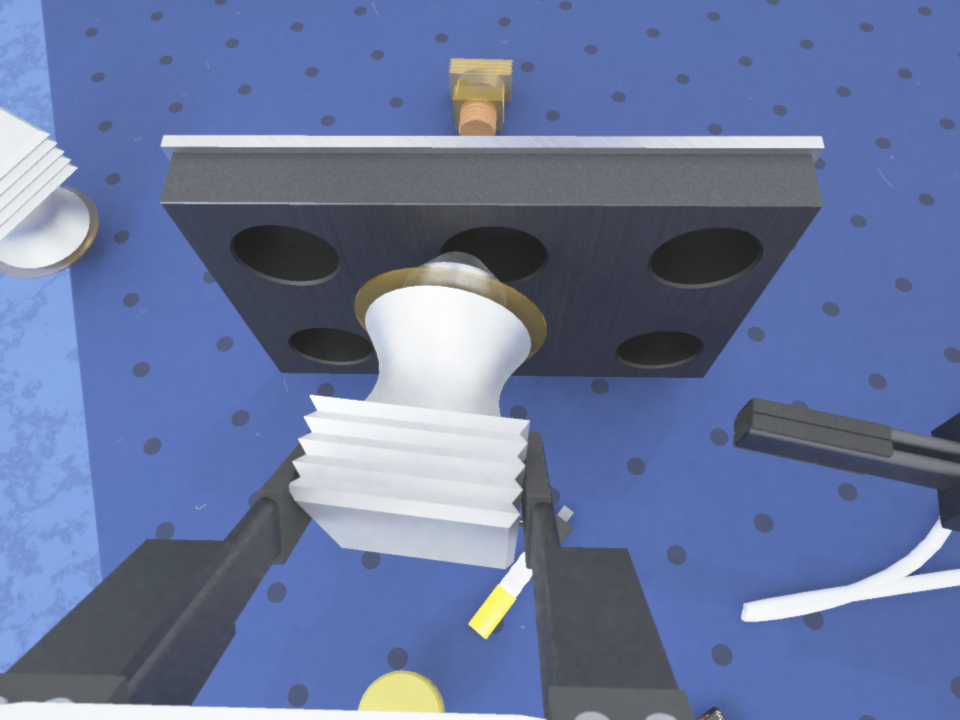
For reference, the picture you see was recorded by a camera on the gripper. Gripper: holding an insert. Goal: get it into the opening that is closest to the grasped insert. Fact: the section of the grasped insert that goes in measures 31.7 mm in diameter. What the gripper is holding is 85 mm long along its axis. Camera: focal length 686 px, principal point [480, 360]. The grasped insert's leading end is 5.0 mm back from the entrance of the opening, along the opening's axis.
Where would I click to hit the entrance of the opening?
[493, 258]
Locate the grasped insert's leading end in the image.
[460, 265]
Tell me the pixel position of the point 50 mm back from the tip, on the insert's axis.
[434, 413]
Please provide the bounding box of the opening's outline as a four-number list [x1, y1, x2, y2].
[442, 228, 545, 285]
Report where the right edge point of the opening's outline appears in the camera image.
[545, 260]
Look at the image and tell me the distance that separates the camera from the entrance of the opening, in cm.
22.1 cm
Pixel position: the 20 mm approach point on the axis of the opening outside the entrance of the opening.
[492, 313]
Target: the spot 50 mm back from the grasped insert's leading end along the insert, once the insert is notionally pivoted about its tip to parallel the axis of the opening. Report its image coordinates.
[454, 416]
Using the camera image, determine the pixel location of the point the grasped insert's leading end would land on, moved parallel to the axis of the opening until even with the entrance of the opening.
[460, 252]
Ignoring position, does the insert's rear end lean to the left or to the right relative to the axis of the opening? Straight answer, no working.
left
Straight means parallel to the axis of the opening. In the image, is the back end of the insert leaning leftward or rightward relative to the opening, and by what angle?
Leftward, 6.2°
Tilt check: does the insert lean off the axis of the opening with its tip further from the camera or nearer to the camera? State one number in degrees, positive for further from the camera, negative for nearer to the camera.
1.5
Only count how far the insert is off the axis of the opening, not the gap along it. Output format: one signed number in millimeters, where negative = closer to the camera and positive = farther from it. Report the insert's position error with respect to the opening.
-3.2
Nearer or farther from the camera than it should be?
nearer
